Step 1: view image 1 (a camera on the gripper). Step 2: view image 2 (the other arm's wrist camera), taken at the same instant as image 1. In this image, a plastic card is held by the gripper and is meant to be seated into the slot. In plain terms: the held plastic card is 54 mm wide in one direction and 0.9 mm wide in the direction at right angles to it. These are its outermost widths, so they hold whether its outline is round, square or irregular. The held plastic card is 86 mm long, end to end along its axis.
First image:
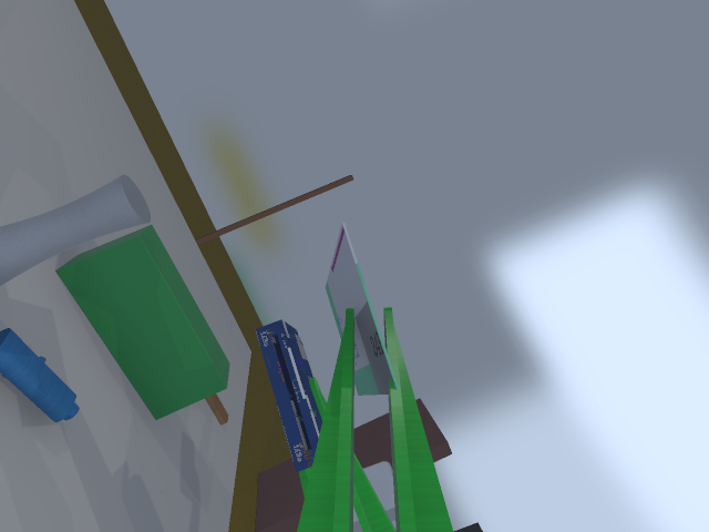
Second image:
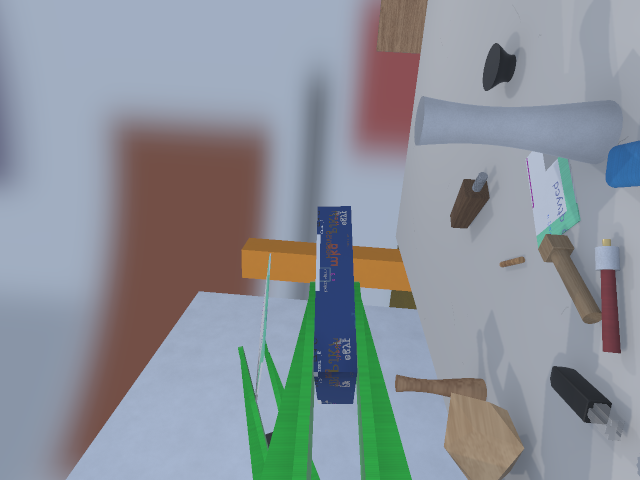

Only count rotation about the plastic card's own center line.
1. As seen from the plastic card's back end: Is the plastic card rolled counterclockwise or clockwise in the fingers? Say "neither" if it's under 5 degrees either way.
Counterclockwise
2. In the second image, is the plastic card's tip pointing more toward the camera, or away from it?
Toward
